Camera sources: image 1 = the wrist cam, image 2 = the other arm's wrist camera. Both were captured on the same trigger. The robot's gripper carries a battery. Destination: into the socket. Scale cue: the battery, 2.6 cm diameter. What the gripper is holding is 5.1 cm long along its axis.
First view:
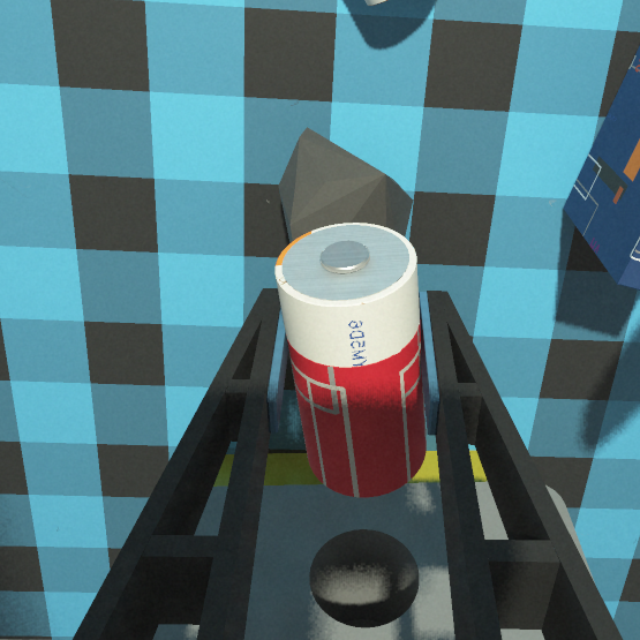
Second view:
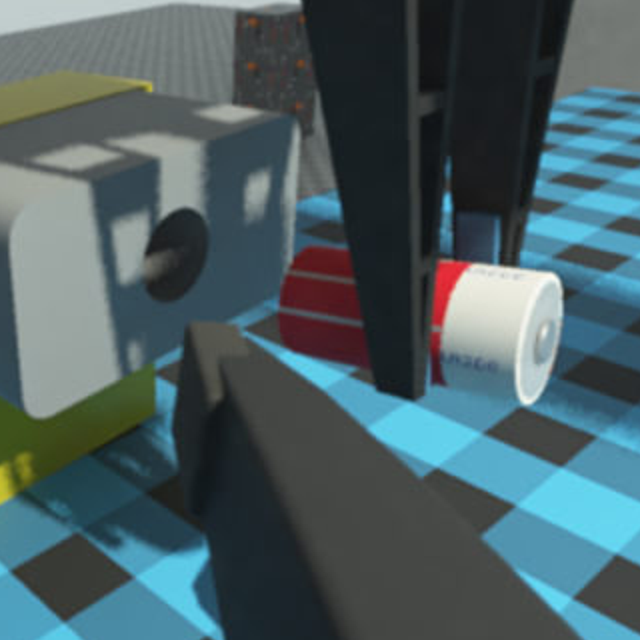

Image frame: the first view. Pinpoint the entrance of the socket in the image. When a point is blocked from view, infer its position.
[364, 575]
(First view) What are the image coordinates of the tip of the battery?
[366, 446]
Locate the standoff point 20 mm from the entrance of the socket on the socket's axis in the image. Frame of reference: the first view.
[365, 514]
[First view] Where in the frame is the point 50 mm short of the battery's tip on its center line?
[345, 259]
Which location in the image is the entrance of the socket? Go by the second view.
[176, 255]
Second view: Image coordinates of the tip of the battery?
[305, 299]
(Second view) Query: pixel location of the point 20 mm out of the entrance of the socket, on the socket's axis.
[237, 276]
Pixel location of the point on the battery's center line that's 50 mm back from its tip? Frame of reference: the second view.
[541, 340]
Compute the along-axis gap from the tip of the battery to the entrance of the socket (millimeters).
39.9 mm
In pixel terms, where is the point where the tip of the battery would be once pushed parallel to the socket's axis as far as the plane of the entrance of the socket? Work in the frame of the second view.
[176, 256]
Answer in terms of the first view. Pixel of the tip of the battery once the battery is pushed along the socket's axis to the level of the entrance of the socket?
[364, 574]
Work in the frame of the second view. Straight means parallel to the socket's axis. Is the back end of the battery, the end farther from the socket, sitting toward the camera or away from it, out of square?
Away from it
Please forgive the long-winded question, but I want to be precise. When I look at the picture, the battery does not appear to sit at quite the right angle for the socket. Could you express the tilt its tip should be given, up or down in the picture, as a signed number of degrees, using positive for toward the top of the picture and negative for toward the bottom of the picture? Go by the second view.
+8°
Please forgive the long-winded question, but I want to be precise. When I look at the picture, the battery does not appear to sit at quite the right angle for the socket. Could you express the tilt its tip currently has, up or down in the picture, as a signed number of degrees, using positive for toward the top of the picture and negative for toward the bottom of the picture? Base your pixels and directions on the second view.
-8°
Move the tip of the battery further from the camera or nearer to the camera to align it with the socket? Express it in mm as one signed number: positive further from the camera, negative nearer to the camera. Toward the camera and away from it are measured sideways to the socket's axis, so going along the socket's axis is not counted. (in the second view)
0.0
